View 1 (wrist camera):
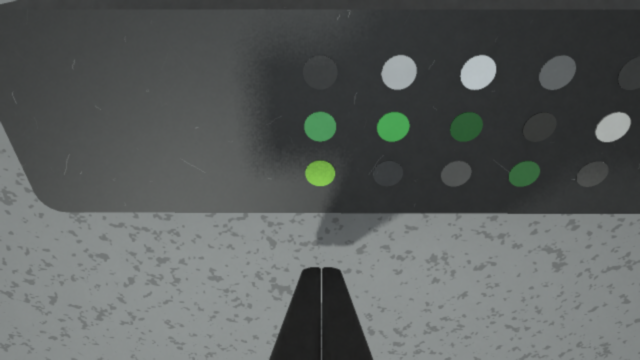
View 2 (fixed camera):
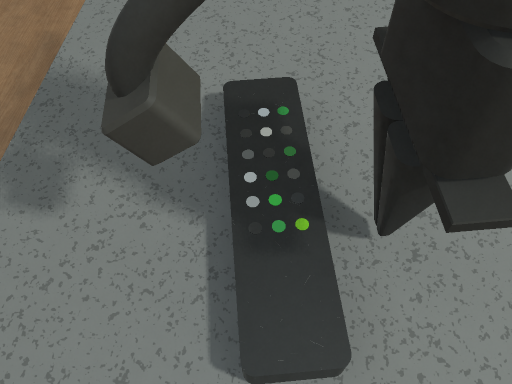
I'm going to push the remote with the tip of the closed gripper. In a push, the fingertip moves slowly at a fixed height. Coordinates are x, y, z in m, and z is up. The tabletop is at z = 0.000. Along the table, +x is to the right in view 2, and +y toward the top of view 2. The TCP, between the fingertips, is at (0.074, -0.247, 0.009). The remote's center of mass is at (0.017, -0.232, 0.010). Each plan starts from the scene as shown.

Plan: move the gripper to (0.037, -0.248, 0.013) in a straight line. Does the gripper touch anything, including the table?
Yes

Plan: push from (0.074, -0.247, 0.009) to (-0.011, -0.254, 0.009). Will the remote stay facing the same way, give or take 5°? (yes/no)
no

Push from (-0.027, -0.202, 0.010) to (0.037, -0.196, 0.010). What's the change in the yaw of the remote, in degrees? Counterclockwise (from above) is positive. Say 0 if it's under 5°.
-29

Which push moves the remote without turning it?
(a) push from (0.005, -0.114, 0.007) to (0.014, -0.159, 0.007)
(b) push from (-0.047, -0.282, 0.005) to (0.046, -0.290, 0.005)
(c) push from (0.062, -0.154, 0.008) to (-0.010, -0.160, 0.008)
(a)

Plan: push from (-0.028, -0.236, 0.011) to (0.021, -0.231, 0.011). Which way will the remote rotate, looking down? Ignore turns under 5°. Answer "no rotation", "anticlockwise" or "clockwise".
no rotation

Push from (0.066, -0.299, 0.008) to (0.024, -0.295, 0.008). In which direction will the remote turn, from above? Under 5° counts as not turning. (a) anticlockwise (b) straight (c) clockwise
c

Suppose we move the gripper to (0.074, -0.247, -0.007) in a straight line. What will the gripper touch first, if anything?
The table

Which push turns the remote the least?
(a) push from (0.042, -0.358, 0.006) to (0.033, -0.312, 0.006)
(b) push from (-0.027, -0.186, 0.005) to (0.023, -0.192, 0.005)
(a)

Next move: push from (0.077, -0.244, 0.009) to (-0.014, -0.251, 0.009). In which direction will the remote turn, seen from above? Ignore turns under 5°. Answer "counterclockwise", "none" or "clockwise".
clockwise

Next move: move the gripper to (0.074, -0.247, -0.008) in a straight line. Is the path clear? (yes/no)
no

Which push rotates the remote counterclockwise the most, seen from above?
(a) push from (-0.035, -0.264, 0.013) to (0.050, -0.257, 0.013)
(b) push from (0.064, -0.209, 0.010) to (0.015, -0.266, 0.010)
(a)

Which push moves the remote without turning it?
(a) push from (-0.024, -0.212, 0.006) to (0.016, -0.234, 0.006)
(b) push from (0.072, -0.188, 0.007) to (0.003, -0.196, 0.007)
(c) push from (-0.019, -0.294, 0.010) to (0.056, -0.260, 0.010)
(a)
